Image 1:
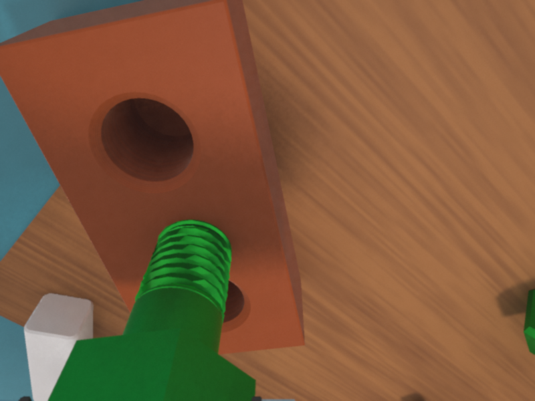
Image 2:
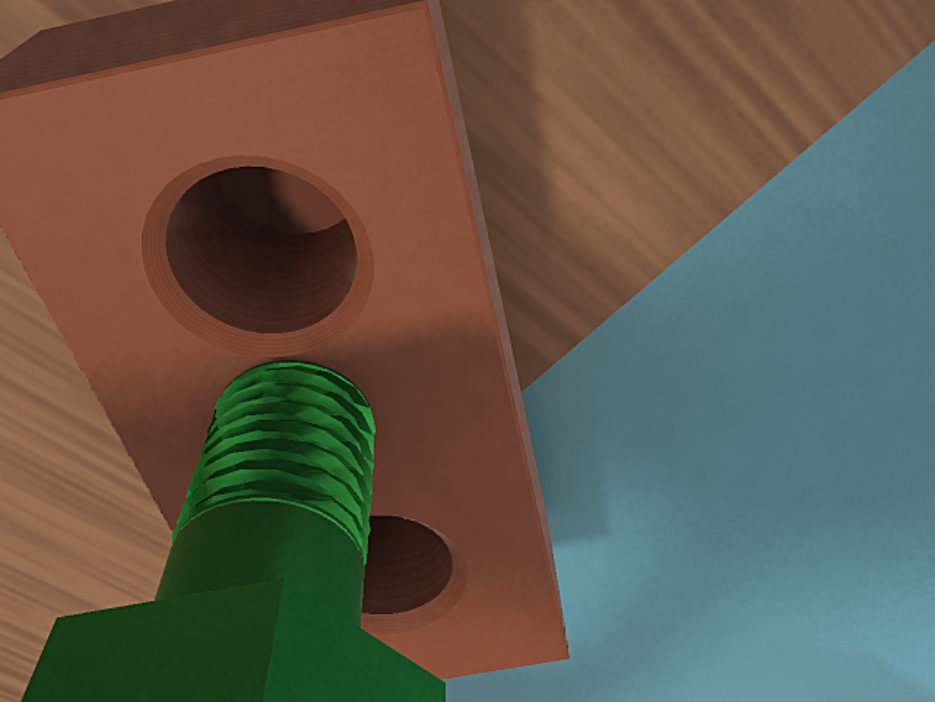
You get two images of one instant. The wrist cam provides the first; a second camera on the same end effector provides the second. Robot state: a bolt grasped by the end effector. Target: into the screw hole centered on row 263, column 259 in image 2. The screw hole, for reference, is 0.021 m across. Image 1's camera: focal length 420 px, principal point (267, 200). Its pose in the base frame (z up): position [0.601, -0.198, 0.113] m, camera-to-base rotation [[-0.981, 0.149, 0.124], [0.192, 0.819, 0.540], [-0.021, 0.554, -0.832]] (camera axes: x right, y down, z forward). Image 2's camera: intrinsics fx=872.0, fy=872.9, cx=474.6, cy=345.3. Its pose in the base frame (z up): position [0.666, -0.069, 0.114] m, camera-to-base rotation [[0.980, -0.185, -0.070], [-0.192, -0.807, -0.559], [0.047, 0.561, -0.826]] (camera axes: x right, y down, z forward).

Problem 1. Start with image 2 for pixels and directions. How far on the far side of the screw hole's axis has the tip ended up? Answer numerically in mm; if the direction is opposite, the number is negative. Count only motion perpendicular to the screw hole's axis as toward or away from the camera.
20
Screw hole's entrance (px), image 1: (208, 305)
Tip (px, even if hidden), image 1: (195, 247)
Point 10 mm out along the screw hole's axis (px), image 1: (202, 333)
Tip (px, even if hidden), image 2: (296, 420)
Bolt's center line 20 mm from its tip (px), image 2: (273, 541)
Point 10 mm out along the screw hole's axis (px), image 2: (243, 312)
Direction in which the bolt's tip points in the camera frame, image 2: [-0.05, -0.56, 0.83]
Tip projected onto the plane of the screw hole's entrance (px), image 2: (296, 420)
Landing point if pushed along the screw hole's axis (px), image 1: (195, 247)
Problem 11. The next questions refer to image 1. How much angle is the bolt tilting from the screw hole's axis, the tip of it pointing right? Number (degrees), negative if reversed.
0.0
